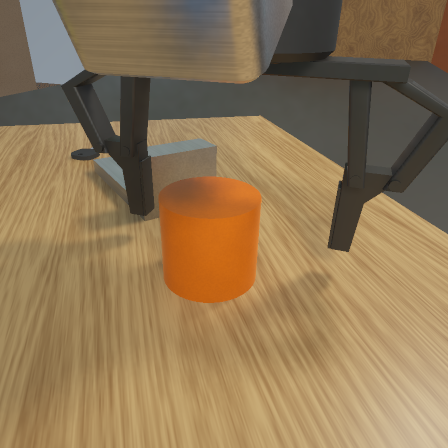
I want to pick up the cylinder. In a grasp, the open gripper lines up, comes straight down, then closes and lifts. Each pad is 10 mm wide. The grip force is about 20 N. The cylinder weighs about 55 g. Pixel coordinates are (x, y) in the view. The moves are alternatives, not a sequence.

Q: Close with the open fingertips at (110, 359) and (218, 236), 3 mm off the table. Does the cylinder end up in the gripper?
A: Yes

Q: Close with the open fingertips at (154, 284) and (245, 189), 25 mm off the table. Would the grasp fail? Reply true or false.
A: false

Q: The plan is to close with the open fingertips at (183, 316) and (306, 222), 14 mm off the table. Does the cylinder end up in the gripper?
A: No.

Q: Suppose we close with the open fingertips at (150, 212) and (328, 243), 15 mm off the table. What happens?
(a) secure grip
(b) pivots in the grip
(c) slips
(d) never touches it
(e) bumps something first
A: c

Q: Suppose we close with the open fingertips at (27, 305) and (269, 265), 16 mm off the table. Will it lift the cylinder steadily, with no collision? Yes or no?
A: No

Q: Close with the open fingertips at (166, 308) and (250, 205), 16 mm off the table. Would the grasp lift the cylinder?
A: Yes.

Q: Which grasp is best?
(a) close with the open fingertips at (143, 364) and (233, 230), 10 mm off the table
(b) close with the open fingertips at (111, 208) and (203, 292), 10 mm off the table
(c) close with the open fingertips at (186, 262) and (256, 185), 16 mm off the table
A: (a)

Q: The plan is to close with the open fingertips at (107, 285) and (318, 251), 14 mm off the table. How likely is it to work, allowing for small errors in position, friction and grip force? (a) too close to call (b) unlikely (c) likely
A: a

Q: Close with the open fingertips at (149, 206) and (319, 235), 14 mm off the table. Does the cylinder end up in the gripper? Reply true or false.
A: false

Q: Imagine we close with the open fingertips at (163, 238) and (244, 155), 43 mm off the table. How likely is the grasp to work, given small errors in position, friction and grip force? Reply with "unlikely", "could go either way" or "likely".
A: unlikely
